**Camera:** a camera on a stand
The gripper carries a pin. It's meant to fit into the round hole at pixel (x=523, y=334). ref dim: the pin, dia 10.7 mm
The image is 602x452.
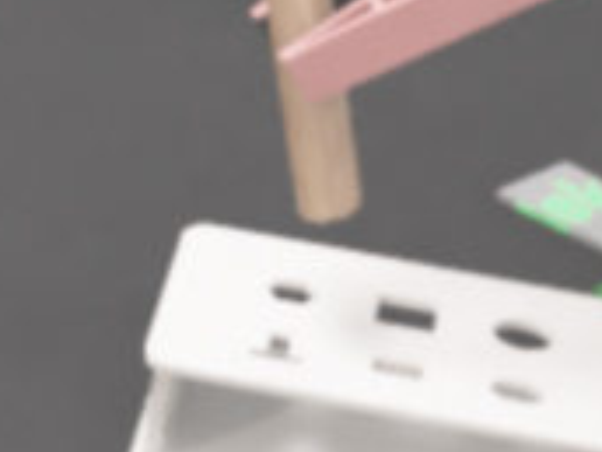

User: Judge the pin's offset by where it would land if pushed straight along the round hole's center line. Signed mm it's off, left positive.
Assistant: 37 mm
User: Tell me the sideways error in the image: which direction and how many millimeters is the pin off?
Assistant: Left, 37 mm
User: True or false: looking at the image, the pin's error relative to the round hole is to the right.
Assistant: False
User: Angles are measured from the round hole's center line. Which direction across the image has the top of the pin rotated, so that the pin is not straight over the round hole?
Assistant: Left
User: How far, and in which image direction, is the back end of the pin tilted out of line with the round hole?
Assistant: 18° to the left
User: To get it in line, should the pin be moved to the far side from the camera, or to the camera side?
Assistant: To the far side from the camera, 16 mm.
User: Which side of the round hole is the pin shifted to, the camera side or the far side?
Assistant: The camera side, 16 mm.
